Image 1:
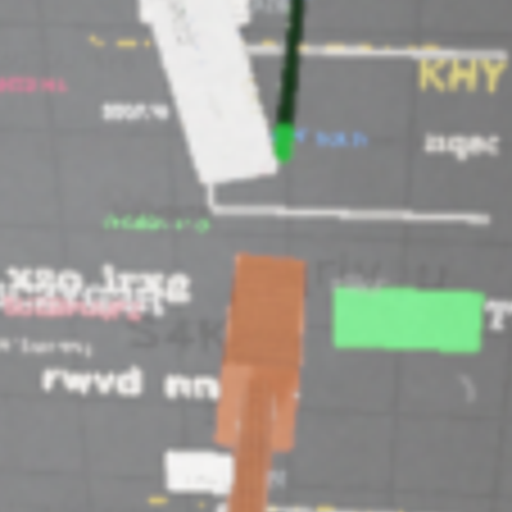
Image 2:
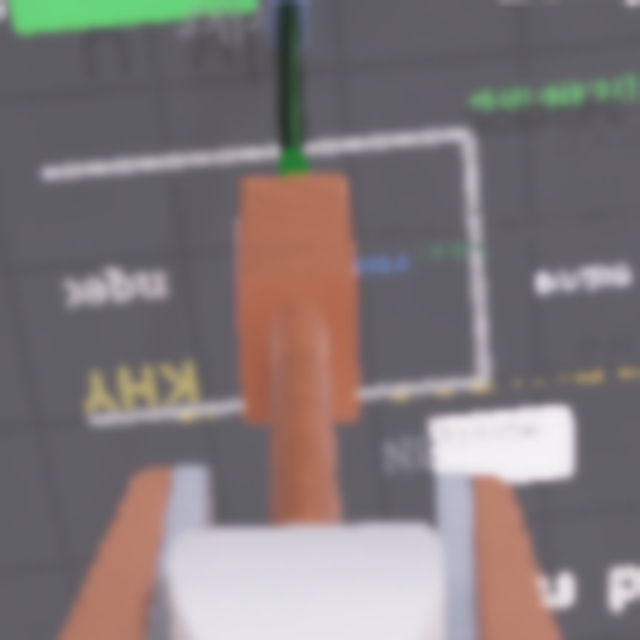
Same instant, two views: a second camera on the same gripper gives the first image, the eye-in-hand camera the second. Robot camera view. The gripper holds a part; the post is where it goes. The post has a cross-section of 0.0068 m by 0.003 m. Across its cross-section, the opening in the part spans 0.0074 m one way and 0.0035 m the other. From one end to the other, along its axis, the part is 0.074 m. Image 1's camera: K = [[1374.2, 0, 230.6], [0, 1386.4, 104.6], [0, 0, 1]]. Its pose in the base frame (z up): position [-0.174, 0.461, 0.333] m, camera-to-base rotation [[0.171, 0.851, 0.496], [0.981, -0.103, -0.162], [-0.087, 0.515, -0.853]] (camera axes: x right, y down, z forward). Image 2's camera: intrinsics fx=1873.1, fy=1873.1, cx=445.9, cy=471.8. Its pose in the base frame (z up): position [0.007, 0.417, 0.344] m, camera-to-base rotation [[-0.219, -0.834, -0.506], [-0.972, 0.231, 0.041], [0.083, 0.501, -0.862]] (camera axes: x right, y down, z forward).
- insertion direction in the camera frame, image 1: [0.09, -0.51, 0.85]
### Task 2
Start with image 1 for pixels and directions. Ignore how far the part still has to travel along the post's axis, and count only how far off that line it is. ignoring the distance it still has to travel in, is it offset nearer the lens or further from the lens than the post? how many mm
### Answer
further from the lens, 5 mm
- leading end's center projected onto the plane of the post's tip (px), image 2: (291, 132)
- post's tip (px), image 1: (283, 143)
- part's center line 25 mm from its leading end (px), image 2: (299, 368)
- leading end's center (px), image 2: (295, 244)
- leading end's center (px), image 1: (268, 294)
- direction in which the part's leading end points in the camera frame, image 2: [-0.08, -0.50, 0.86]
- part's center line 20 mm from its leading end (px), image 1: (257, 398)
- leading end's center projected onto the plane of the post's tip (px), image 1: (280, 172)
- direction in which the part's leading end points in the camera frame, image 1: [0.09, -0.52, 0.85]
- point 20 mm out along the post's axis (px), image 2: (295, 256)
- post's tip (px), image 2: (293, 180)
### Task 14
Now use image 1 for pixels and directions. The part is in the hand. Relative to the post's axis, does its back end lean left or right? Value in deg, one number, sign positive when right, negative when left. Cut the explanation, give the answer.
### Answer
0
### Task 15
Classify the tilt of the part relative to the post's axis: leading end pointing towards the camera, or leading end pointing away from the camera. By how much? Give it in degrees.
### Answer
0°
